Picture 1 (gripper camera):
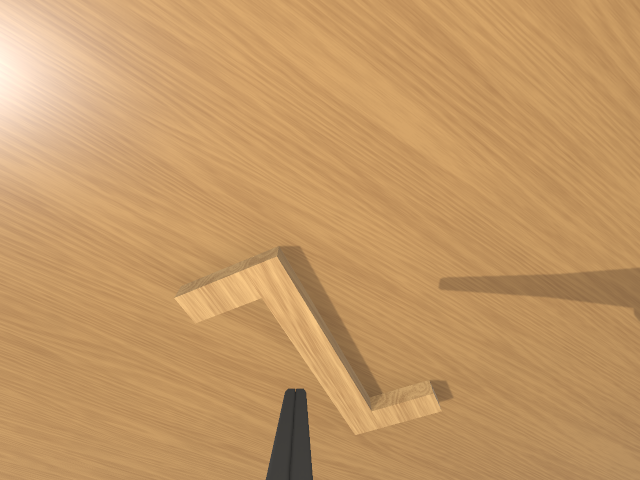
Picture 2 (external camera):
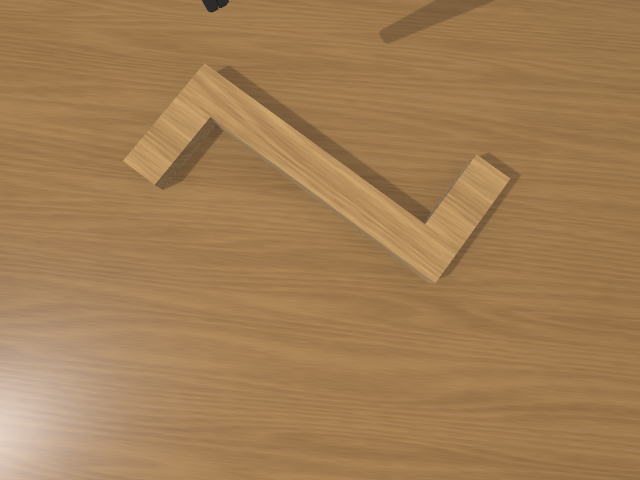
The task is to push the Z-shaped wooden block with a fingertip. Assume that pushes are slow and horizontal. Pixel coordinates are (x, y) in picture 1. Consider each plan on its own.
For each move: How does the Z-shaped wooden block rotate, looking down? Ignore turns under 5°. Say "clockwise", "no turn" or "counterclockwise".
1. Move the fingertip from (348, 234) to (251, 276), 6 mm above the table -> counterclockwise
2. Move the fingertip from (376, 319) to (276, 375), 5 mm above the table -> counterclockwise
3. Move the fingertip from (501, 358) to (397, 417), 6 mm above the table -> clockwise
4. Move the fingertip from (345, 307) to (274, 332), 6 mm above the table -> counterclockwise
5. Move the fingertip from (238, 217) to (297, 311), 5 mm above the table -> no turn
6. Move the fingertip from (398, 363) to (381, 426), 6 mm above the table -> clockwise
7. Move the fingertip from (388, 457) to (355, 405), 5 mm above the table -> no turn
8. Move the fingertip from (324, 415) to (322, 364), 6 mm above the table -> counterclockwise
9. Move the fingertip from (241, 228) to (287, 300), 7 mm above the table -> no turn
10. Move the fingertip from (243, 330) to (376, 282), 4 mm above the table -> clockwise
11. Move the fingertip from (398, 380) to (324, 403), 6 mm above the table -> clockwise
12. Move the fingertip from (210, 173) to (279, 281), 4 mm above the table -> no turn
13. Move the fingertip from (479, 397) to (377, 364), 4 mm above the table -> no turn
